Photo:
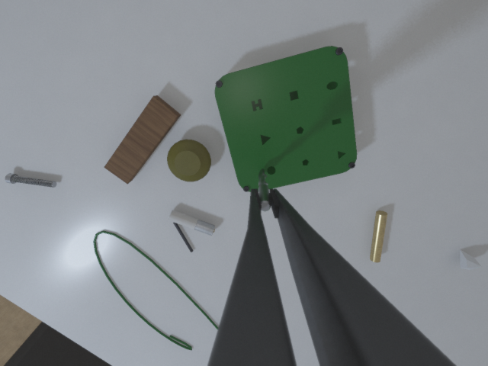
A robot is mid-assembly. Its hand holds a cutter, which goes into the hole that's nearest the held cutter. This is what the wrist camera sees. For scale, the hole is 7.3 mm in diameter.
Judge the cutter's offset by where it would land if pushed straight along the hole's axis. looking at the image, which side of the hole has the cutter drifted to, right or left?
left

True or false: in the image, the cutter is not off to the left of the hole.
False

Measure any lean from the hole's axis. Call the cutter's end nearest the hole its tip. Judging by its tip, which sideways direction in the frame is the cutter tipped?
Right

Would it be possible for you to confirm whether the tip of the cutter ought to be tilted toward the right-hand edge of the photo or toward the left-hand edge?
It ought to be tilted toward the left-hand edge.

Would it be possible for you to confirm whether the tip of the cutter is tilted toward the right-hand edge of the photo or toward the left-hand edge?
It is tilted toward the right-hand edge.
